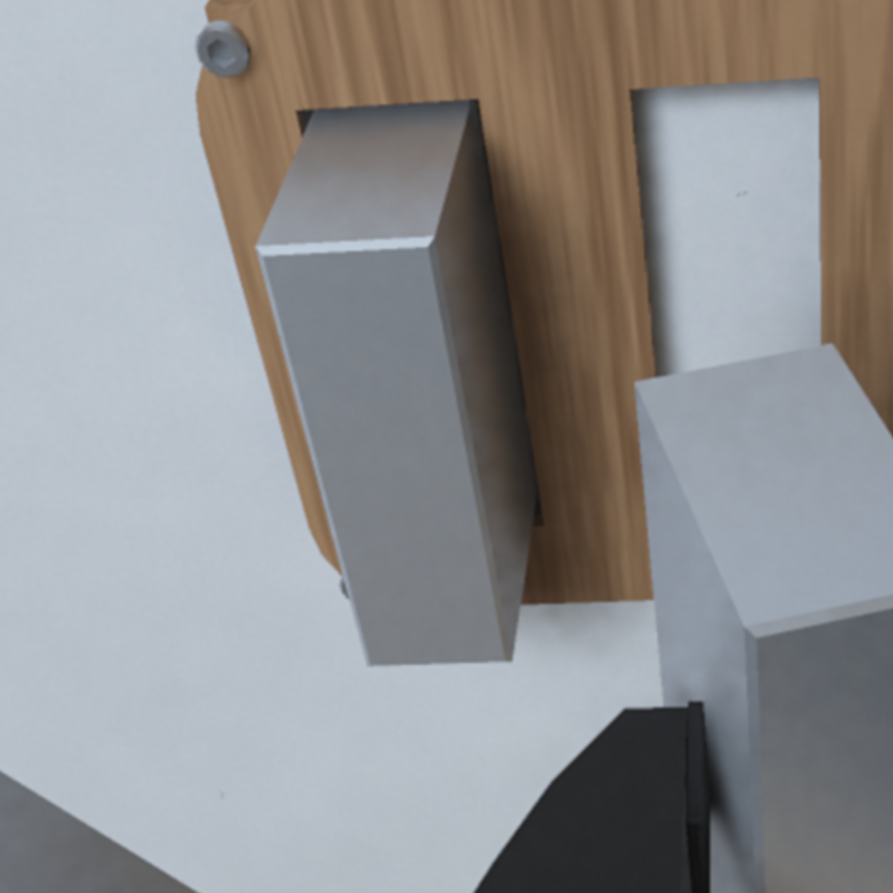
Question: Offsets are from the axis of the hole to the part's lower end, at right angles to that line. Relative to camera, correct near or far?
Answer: Near
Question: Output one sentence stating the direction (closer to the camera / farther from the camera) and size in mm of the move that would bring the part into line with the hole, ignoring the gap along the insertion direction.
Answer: Move it 1.9 mm closer to the camera.
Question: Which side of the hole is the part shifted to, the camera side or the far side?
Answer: The far side, 1.9 mm.
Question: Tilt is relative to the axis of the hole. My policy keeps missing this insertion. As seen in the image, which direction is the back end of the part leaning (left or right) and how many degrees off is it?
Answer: Right, 16 degrees
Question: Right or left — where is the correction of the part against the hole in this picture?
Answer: Left
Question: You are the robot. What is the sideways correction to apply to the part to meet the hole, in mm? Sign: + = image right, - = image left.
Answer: -0.7 mm
